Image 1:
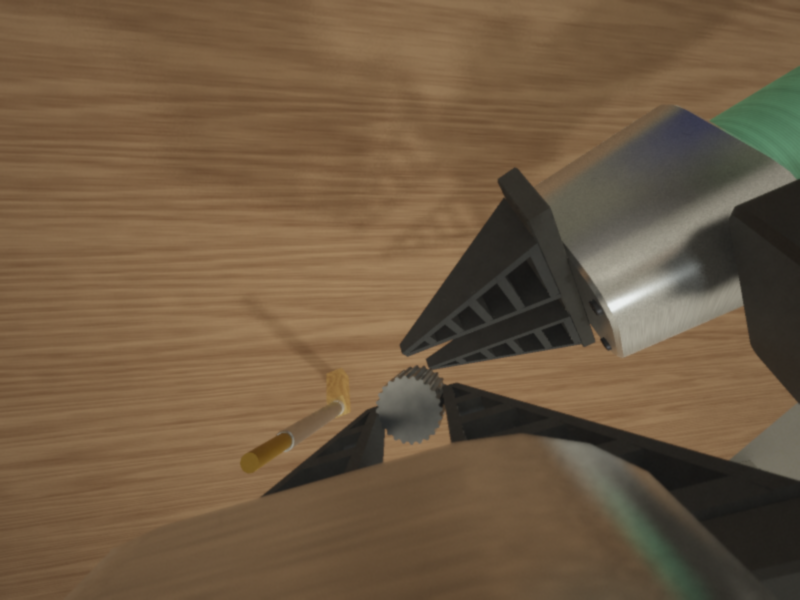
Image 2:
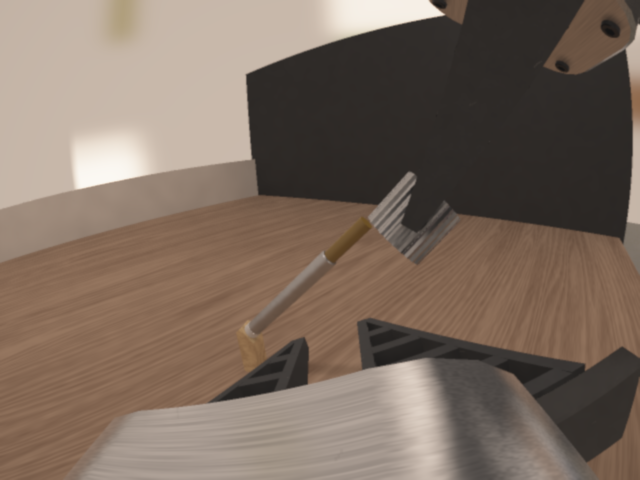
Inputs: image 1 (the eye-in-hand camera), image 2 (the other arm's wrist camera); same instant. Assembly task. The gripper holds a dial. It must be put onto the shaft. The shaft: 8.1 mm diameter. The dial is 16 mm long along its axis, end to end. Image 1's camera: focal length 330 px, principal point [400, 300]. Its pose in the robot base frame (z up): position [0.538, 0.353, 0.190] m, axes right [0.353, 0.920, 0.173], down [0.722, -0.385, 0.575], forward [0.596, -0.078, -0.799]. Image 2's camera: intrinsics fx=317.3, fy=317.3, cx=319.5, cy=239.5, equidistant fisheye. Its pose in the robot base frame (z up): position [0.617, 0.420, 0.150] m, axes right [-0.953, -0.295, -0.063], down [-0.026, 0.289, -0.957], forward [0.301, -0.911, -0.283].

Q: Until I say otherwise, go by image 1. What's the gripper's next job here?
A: Tilt the dial's tail end 7° right and 6° up in the image, pivoting on its leading end. Move the dial 71 mm left and 33 mm down in the image. Then slide it straight on.
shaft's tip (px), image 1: [249, 462]
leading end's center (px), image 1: [419, 394]
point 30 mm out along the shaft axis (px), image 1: [194, 497]
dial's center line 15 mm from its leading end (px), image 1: [409, 408]
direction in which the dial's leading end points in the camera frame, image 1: [0.25, 0.01, 0.97]
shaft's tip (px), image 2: [366, 222]
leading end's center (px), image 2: [393, 240]
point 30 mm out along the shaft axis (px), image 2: [407, 182]
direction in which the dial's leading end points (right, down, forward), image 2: [-0.64, 0.72, 0.27]
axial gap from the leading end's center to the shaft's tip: 25 mm
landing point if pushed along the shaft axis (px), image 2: [332, 294]
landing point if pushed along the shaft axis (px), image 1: [424, 383]
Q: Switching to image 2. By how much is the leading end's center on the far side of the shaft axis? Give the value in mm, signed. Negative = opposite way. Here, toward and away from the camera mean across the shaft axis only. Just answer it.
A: -78
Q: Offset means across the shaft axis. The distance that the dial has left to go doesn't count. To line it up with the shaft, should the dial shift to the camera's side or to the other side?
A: the other side
